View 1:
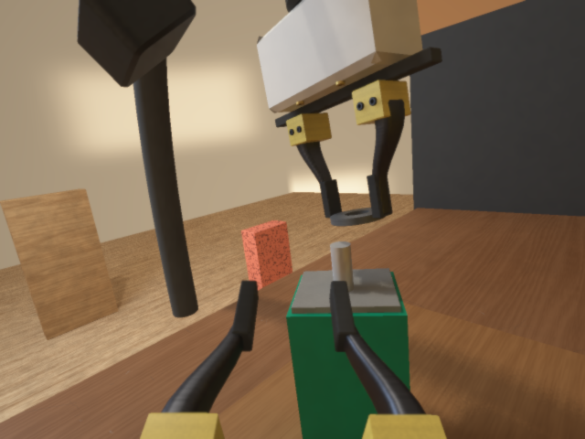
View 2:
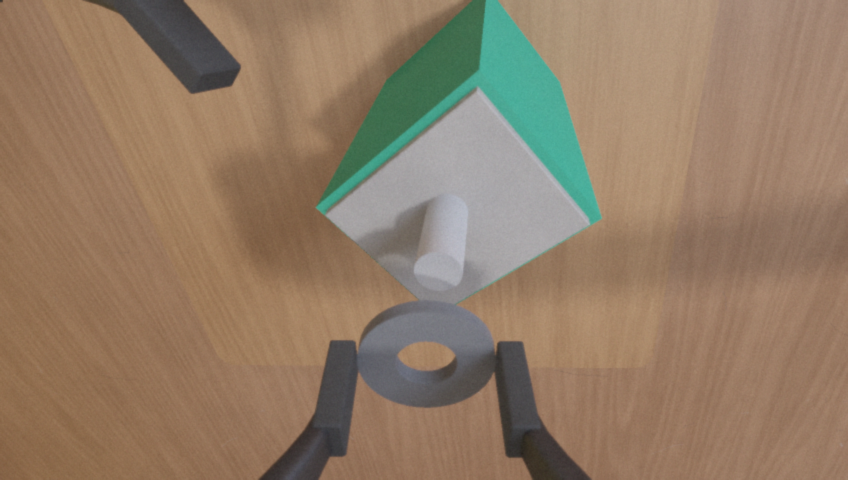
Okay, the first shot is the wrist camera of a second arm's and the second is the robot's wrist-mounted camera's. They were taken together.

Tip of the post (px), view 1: (340, 244)
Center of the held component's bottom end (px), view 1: (358, 219)
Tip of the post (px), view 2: (438, 272)
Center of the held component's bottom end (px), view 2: (426, 350)
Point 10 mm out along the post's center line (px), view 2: (434, 298)
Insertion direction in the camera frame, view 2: [0.12, -0.57, 0.81]
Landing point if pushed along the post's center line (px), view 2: (431, 316)
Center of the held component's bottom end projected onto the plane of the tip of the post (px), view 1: (359, 238)

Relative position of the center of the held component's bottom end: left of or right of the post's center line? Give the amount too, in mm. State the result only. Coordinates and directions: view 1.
Right, 11.8 mm

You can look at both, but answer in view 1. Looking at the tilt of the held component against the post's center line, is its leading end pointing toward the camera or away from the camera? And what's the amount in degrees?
Toward, 4 degrees

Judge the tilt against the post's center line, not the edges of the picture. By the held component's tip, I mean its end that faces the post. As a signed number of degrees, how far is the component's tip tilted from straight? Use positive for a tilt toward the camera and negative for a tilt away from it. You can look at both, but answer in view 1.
+4°

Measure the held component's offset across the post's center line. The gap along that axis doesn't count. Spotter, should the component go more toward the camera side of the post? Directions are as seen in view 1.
Yes

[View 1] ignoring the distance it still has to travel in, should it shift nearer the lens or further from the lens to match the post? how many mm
nearer the lens, 10.0 mm

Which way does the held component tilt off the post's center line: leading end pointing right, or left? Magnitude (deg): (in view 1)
Right, 5 degrees

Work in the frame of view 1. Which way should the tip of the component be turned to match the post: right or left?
Left

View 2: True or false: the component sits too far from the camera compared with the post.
True
